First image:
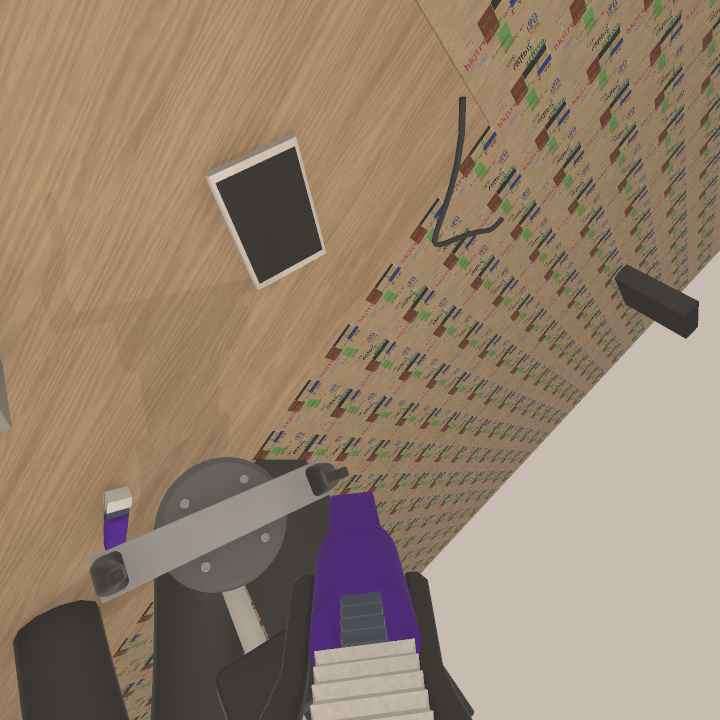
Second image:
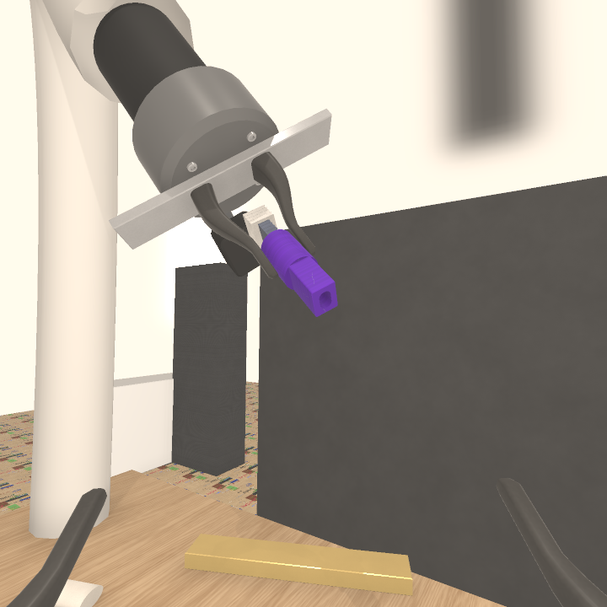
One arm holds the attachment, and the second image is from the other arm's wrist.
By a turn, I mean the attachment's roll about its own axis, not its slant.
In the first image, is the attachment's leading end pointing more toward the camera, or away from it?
away

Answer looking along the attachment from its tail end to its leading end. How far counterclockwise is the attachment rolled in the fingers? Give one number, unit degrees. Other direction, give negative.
4.6

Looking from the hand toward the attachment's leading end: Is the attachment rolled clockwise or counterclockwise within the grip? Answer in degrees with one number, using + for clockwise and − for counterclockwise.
-4.6
